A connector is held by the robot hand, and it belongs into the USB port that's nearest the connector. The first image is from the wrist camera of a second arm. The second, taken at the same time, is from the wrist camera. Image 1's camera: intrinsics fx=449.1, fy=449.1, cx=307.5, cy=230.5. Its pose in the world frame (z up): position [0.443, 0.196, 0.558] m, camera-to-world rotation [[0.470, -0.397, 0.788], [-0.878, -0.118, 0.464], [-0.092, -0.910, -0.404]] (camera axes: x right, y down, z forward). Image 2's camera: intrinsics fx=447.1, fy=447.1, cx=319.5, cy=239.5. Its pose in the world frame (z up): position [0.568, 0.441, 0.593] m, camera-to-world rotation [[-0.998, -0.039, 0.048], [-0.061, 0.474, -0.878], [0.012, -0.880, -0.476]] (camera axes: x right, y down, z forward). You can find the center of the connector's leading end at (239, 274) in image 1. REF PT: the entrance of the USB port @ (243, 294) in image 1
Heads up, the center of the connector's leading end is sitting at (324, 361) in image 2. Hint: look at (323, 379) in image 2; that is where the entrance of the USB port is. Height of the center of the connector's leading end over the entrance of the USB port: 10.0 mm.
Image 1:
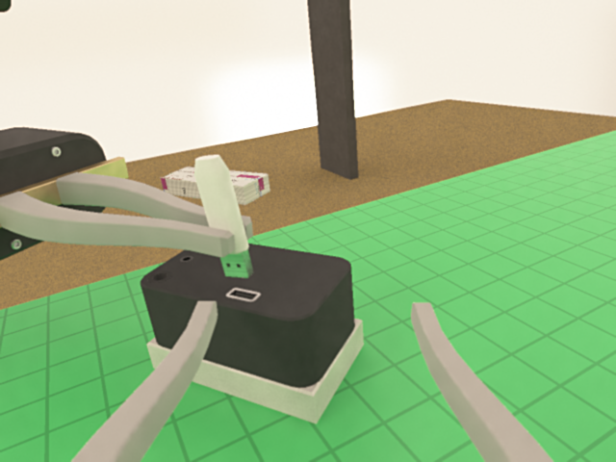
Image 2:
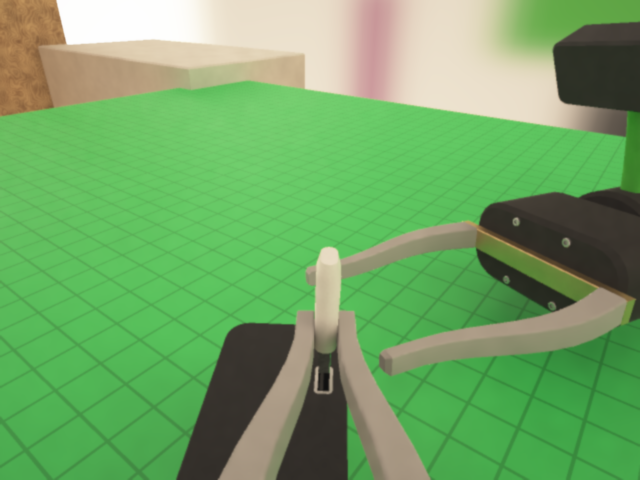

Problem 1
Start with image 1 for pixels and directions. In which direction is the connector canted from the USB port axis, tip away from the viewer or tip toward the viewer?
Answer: Toward
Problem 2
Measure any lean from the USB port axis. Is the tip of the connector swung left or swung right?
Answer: It's swung right.
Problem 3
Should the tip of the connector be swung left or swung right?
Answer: It should be swung left.
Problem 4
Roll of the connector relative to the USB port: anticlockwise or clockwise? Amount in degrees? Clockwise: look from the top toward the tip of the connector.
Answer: Anticlockwise, 1.8°
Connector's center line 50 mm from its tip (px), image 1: (208, 161)
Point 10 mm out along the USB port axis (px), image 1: (239, 274)
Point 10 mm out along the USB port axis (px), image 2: (324, 361)
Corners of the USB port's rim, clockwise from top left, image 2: (318, 368), (330, 368), (329, 391), (317, 391)
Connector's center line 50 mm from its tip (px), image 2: (329, 259)
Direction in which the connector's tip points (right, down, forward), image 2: [-0.03, 0.83, 0.56]
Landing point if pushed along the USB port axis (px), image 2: (323, 379)
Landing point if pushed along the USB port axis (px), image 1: (243, 294)
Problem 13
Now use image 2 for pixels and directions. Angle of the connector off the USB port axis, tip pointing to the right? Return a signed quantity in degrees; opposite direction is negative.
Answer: -1.1
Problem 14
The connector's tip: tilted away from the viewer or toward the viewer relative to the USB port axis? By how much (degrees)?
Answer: Away, 5.4°
